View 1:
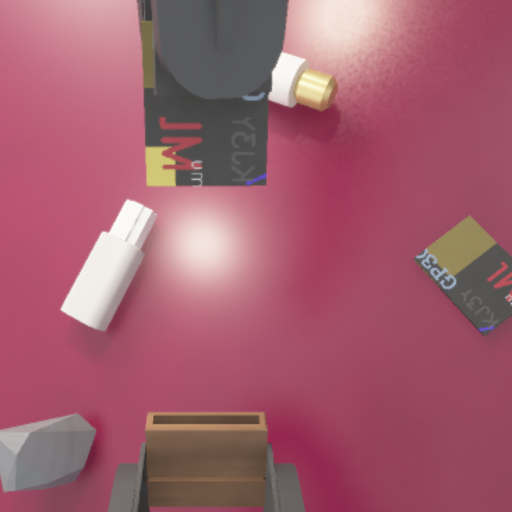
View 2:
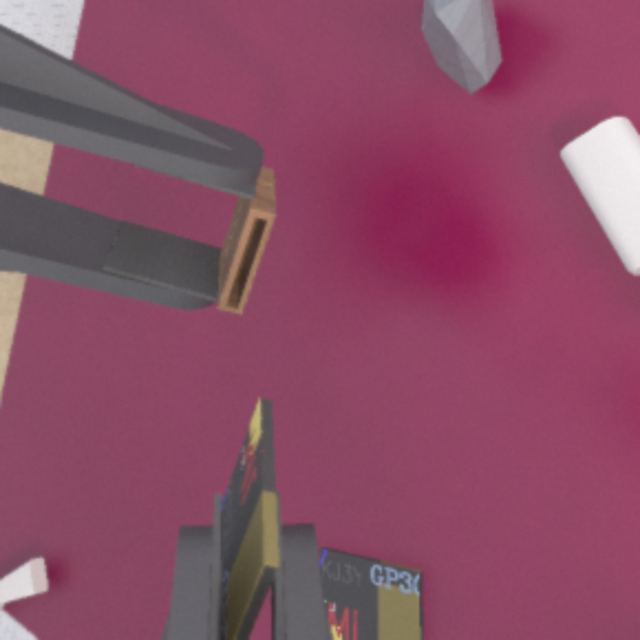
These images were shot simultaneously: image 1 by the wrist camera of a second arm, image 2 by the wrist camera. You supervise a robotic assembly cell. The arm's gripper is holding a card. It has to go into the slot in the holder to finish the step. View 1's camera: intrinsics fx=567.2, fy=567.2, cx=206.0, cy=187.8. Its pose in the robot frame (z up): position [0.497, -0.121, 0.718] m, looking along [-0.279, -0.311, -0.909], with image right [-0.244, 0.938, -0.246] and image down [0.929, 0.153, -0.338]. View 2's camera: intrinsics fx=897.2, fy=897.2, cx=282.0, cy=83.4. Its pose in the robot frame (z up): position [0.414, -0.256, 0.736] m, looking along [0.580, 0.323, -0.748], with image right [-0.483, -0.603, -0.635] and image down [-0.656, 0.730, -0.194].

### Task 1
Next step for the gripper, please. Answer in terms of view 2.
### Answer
It's lined up and straight, so slide it straight in.
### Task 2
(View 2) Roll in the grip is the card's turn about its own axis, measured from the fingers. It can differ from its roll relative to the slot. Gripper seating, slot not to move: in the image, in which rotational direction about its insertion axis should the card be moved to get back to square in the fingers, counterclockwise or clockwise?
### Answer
Counterclockwise
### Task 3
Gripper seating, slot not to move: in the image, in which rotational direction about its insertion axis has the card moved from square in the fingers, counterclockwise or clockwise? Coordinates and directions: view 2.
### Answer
Clockwise
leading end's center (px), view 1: x=206, y=184
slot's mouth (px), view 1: x=206, y=419
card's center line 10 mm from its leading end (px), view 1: x=206, y=136
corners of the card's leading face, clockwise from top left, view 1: x=147, y=183, x=265, y=183, x=266, y=186, x=146, y=186
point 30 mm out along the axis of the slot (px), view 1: x=206, y=305
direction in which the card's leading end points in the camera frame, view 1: [0.00, 0.95, 0.30]
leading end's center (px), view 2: x=246, y=452
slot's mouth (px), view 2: x=246, y=264
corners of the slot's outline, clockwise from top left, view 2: x=255, y=217, x=267, y=220, x=237, y=309, x=225, y=306
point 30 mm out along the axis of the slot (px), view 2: x=246, y=348
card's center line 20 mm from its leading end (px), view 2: x=246, y=552
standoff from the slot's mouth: 57.6 mm
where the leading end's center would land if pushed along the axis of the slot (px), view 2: x=246, y=264
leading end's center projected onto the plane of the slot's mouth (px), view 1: x=206, y=419
